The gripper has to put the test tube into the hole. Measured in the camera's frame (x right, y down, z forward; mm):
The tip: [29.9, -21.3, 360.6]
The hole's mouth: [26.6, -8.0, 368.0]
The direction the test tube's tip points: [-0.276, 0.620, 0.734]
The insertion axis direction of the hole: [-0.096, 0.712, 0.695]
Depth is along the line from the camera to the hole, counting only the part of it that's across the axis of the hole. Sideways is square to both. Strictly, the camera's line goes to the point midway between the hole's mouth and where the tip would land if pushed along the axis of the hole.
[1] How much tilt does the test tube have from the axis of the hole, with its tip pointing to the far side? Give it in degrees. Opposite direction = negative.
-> 3
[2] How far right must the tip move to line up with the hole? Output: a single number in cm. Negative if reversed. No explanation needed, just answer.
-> -0.11
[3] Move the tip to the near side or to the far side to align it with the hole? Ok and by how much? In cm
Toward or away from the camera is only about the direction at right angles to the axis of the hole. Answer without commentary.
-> near side, 0.43 cm
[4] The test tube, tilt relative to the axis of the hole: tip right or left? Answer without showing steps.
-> left
